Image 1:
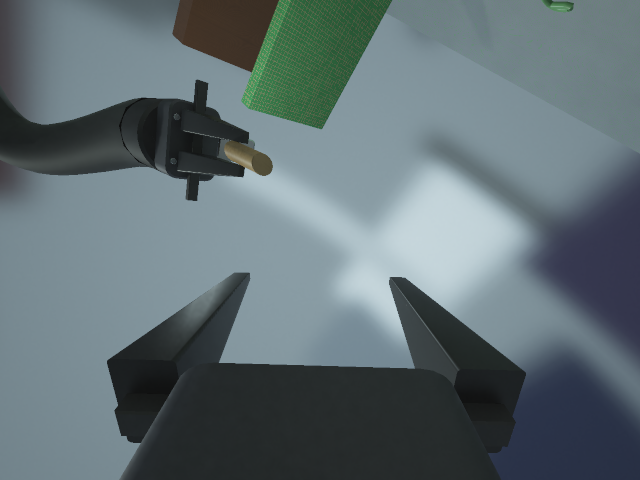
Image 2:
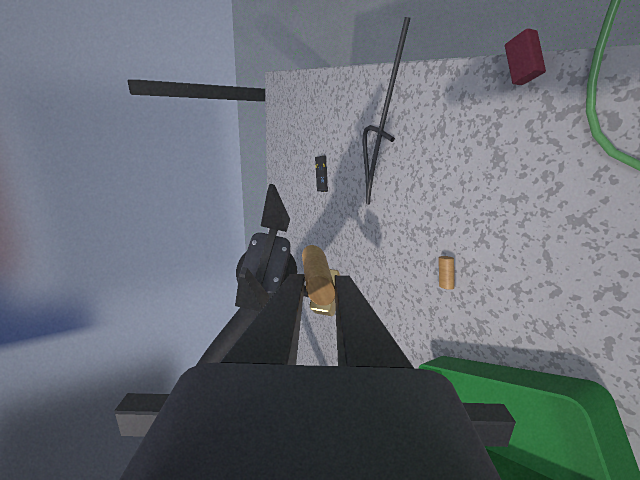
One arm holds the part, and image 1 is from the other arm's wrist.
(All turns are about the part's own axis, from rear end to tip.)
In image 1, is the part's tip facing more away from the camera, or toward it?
Toward
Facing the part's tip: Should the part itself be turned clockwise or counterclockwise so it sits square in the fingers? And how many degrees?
Counterclockwise, 26 degrees
